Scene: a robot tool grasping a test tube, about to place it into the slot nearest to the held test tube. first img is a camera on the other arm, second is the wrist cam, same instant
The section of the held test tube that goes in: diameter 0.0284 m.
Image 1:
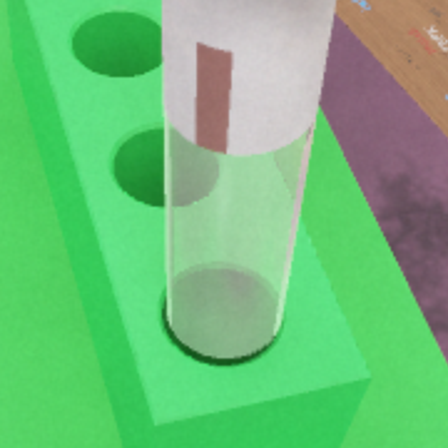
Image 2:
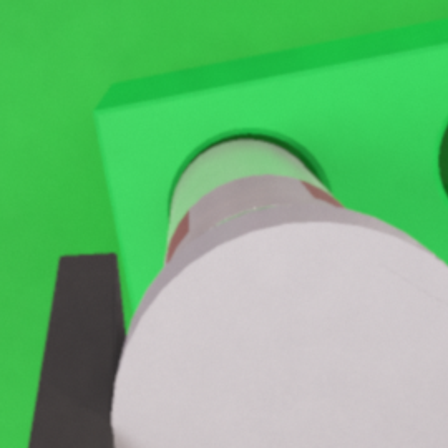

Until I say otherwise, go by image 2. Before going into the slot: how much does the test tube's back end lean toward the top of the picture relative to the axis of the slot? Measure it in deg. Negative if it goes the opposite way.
3
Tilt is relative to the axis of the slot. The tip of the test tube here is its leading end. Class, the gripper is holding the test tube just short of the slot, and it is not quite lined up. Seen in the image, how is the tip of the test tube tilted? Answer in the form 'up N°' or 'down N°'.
down 3°
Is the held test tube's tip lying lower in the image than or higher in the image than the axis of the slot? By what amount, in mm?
Lower, 1 mm
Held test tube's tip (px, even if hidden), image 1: (224, 311)
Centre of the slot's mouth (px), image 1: (221, 312)
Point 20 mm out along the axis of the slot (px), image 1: (229, 263)
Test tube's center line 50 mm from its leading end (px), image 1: (235, 171)
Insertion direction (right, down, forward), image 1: [-0.02, 0.51, 0.86]
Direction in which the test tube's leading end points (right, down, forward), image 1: [0.04, 0.50, 0.86]
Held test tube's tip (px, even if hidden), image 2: (246, 214)
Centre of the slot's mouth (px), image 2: (250, 209)
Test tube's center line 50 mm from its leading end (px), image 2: (260, 255)
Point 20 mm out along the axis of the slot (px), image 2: (255, 230)
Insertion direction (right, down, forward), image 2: [0.09, -0.10, 0.99]
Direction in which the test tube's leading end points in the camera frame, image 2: [0.09, -0.04, 0.99]
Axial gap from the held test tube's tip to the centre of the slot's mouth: 2 mm
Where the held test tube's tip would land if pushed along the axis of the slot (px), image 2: (245, 212)
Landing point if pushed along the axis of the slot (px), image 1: (223, 315)
